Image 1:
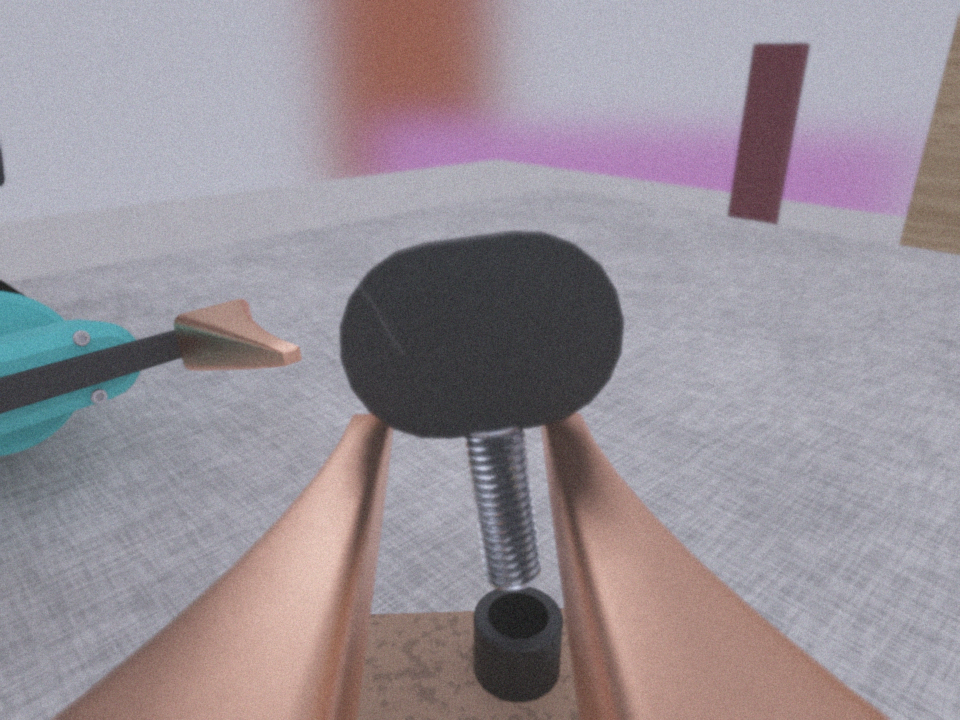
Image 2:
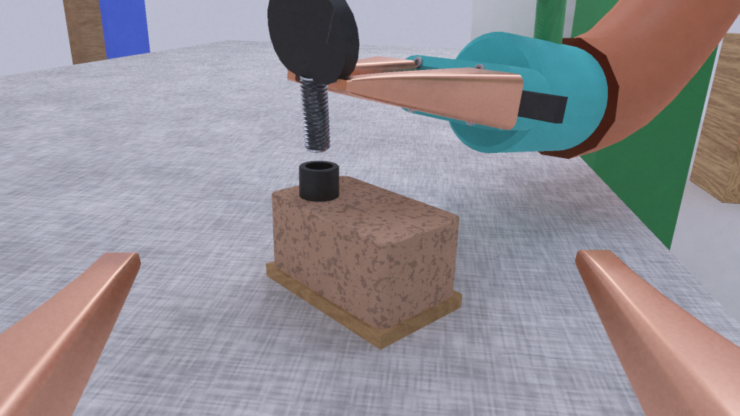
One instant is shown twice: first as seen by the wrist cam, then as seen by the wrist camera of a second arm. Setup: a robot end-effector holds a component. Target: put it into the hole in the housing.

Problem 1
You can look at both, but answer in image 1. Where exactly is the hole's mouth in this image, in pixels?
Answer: [518, 614]
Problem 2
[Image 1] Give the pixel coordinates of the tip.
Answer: [513, 575]
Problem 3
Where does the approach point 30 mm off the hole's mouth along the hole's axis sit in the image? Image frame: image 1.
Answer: [523, 468]
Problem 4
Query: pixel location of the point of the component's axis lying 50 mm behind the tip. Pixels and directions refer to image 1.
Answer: [475, 287]
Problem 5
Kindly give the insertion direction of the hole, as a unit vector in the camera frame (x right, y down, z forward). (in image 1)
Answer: [0.00, 0.91, 0.40]
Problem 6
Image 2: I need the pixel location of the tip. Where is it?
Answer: [317, 147]
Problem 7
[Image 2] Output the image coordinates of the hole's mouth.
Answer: [319, 165]
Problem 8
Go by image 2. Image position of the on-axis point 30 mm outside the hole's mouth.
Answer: [318, 86]
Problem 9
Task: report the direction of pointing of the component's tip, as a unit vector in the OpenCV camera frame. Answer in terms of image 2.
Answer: [0.00, 0.85, 0.52]
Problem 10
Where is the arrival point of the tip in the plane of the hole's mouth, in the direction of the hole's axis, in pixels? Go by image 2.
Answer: [317, 166]
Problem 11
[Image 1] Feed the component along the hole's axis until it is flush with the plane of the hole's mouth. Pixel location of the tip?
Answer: [512, 609]
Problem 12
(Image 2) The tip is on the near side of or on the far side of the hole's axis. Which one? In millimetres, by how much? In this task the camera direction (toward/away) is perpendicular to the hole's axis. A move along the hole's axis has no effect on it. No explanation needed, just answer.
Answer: near side, 1.5 mm
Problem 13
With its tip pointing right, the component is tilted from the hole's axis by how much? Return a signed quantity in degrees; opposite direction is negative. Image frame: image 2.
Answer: 3
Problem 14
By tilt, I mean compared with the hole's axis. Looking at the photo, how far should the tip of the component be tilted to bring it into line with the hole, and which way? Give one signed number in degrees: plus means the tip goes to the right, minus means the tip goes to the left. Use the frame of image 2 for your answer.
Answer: -3°
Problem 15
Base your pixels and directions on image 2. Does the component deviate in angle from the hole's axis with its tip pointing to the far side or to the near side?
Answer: far side
